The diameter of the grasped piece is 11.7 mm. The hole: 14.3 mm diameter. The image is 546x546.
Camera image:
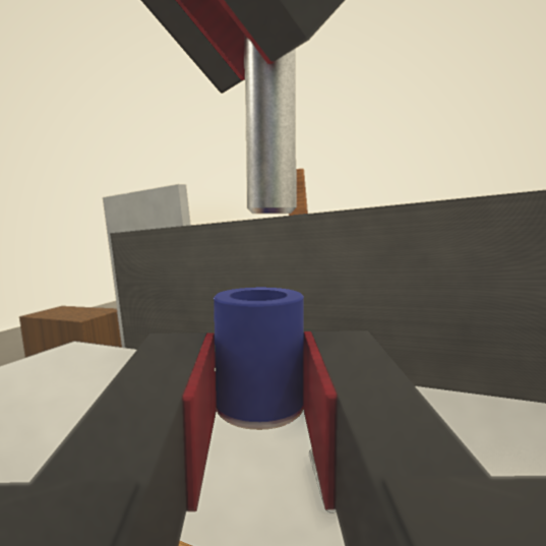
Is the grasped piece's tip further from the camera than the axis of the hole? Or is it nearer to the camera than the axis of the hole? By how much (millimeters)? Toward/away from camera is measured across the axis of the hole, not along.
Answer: Nearer, 1.9 mm

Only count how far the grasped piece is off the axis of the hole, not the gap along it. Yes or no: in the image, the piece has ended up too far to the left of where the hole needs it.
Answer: No

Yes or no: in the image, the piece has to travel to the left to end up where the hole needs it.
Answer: Yes

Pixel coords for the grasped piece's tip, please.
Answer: [271, 213]

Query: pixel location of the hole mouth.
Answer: [258, 294]

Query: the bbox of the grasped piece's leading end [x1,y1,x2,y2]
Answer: [252, 213, 290, 214]

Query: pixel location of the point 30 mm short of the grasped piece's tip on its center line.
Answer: [270, 82]

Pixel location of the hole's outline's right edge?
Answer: [287, 294]

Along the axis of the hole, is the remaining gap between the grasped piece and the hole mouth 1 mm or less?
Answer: No

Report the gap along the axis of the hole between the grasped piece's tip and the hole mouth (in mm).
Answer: 19.8 mm

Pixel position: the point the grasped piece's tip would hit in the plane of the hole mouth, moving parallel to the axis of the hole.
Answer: [272, 296]
